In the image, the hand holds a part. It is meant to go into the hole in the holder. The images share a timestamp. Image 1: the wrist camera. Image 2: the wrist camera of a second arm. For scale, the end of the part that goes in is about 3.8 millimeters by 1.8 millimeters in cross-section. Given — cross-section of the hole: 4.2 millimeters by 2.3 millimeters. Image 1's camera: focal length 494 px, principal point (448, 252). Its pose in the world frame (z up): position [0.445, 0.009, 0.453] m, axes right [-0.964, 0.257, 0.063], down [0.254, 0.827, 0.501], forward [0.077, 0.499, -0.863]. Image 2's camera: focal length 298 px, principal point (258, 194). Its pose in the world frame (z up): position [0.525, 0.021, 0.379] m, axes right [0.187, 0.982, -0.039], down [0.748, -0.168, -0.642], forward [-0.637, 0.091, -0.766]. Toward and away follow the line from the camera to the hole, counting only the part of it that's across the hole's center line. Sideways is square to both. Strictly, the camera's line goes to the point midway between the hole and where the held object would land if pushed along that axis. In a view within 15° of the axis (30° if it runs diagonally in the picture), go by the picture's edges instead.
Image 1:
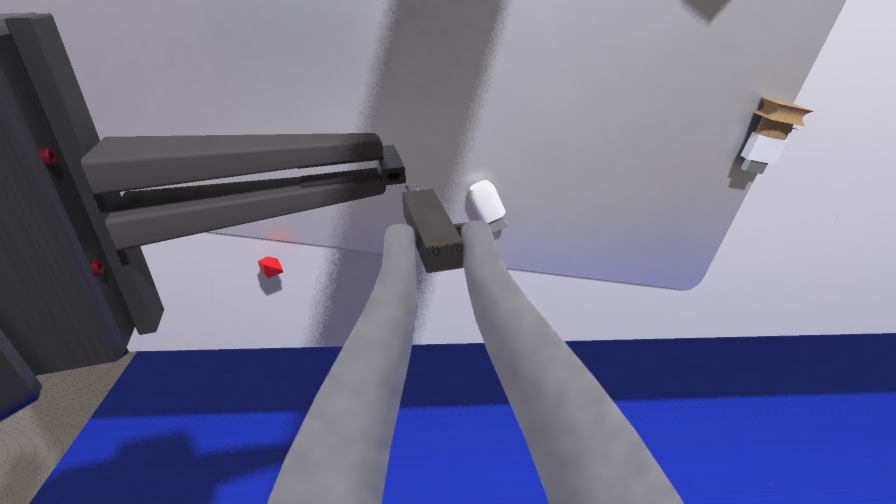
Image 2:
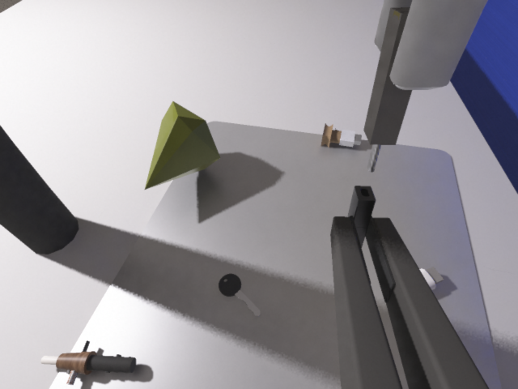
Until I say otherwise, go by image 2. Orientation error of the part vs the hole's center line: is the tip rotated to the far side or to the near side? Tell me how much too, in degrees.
0°
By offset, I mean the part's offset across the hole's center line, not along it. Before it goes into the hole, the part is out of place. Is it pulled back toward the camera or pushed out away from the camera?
Pushed out
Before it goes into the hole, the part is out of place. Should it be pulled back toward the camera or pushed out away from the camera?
Pulled back
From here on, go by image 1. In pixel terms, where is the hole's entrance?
(394, 176)
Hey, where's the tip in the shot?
(410, 186)
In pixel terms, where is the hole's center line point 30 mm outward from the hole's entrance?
(411, 216)
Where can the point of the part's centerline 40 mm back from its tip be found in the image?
(440, 247)
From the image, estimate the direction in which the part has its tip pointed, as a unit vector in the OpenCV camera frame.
[-0.24, -0.49, 0.84]
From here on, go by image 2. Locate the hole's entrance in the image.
(365, 192)
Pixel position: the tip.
(370, 169)
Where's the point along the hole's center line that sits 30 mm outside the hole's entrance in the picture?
(387, 105)
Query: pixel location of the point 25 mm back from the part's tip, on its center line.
(390, 94)
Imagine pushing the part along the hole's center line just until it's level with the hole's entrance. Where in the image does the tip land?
(366, 184)
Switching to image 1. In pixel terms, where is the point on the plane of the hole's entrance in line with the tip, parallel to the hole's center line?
(407, 179)
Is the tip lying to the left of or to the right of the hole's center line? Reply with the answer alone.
Right
